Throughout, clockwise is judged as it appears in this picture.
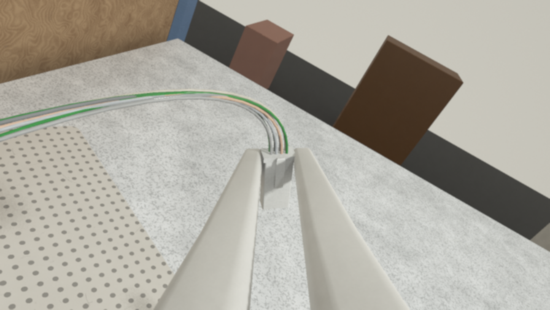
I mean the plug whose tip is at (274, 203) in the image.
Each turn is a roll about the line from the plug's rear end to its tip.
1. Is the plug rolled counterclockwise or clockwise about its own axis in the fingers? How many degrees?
counterclockwise, 13°
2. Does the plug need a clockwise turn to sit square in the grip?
yes
